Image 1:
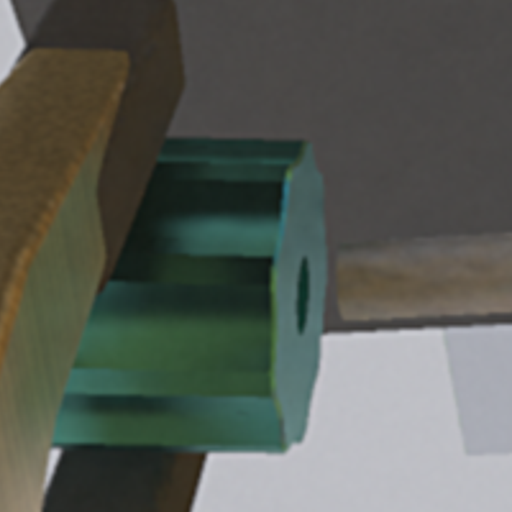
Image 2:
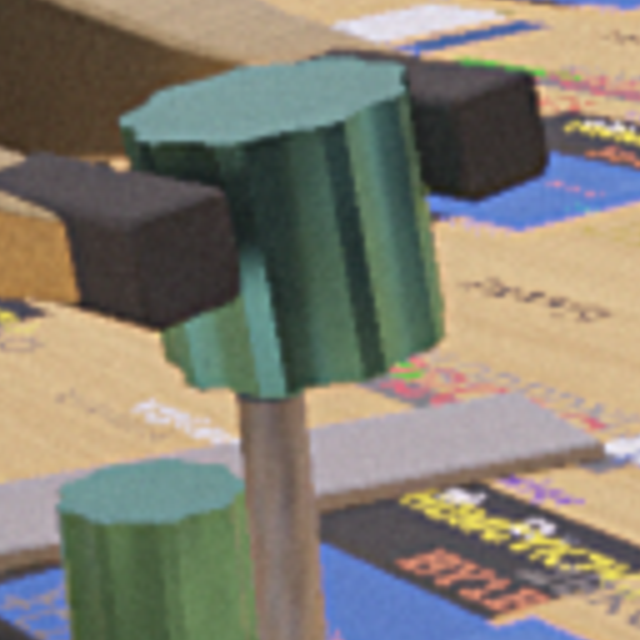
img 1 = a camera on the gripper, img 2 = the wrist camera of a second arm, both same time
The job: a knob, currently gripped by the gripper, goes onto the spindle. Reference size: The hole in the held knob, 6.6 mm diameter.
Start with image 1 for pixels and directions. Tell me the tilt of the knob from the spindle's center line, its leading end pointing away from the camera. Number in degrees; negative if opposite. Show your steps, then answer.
Leading end at (303, 295)
10 mm back along its center line: (182, 293)
If it were straight, that would be at (184, 302)
The difference has a component of 2.2 px nearer to the camera
At about 3.53 px/mm, that's 2.2 / 3.53 = 0.6 mm
Its back end leans asin(0.6 / 10) = 3° that way, so its leading end points further from the camera
Final answer: 3
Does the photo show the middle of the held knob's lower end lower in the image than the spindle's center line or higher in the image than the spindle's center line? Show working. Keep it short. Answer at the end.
Leading end at (303, 295), spindle at (344, 281)
Gap along the axis ≈ 4.2 mm
Pushed straight on, it lands at (353, 293)
Its miss has a component of 12.2 px toward the bottom of the picture
Scale that way ≈ 12.25 px/mm
Offset = 12.2 / 12.25 = 1.0 mm
Final answer: Lower
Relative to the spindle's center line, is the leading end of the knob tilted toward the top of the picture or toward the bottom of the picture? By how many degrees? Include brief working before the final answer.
Leading end at (303, 295)
10 mm back along its center line: (182, 293)
If it were straight, that would be at (184, 302)
The difference has a component of 9.3 px toward the top of the picture
At about 12.09 px/mm, that's 9.3 / 12.09 = 0.8 mm
Its back end leans asin(0.8 / 10) = 5° that way, so its leading end points toward the bottom of the picture
Final answer: 5° down
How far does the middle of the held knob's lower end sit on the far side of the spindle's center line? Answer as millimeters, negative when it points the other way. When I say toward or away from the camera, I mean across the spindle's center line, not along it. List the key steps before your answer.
Image 1: leading end at (303, 295), spindle at (344, 281)
Image 2: leading end at (307, 344), spindle at (270, 392)
Let g be the gap along the axis, d the offset away from image 1's camera, and s the offset downward in image 1
s ≈ 1.0 mm
In image 1 it looks 3.4 mm out along the axis: 0.98 g - 0.2 d = 3.4
In image 2 it looks 3.7 mm across the axis (right is positive): 0.97 d + 0.25 s = 3.7
Solving: g = 4.2 mm, d = 3.6 mm
Final answer: 3.6
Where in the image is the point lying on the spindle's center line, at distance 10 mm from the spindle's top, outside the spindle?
(222, 288)
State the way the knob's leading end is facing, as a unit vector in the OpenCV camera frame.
[1.00, 0.03, 0.01]
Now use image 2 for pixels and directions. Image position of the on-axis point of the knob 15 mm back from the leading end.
(279, 186)
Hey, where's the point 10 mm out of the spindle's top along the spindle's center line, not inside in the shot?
(260, 286)
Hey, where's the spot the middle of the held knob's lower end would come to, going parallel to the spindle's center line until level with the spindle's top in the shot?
(311, 389)
